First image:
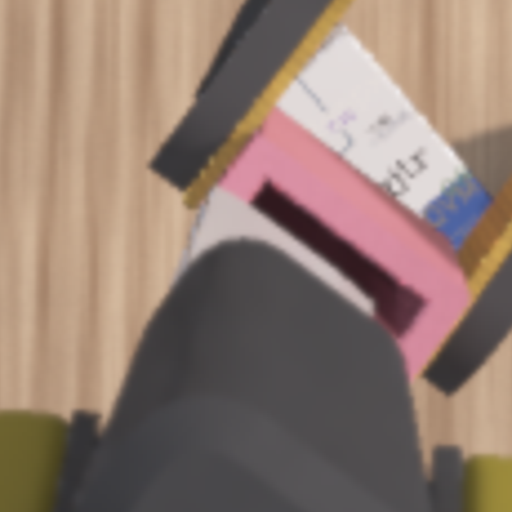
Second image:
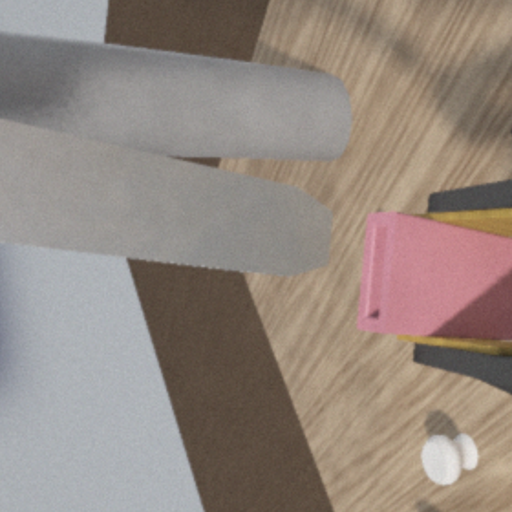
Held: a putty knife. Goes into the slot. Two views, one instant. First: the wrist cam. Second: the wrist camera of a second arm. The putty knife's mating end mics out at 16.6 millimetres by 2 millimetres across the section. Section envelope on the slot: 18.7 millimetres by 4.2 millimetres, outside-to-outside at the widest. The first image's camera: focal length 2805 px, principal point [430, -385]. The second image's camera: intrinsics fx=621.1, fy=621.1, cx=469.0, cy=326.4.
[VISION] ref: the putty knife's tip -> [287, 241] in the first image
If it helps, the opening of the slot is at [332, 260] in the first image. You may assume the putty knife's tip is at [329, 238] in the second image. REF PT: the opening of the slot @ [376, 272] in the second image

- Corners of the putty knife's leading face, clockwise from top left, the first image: [243, 200], [338, 272], [331, 281], [236, 210]
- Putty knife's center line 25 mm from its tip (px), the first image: [283, 281]
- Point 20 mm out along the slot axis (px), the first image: [333, 292]
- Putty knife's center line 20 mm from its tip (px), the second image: [227, 220]
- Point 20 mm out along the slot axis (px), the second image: [287, 259]
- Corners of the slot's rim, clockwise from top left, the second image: [374, 227], [386, 226], [377, 317], [366, 316]
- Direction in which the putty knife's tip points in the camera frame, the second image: [0.72, 0.05, 0.69]
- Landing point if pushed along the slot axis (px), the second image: [378, 247]
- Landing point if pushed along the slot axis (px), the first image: [288, 225]
